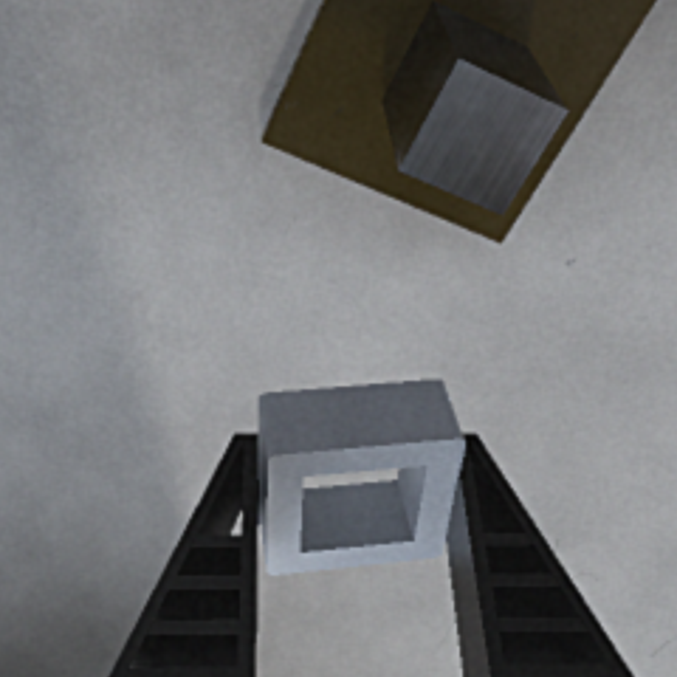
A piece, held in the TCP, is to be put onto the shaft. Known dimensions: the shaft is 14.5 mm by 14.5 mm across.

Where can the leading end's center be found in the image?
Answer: (346, 448)

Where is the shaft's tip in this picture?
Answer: (482, 140)

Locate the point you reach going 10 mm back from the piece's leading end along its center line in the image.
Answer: (360, 507)

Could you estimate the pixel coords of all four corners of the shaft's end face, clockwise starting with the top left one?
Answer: (459, 58), (568, 110), (502, 215), (398, 170)

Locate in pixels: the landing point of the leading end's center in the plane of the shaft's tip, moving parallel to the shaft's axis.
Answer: (342, 404)

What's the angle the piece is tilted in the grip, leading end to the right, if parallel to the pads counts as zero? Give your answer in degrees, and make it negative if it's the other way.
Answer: -7

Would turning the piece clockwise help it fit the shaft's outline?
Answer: Yes.

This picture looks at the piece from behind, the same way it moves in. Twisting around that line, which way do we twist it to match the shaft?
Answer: Clockwise.

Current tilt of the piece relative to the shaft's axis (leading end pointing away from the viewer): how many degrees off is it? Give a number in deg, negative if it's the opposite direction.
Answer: -10

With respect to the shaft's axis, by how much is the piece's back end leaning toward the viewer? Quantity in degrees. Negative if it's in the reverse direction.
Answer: -10

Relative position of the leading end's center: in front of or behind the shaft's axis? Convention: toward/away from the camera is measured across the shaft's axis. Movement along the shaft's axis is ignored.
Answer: Behind

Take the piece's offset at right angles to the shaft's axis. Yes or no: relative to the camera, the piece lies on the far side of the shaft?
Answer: Yes
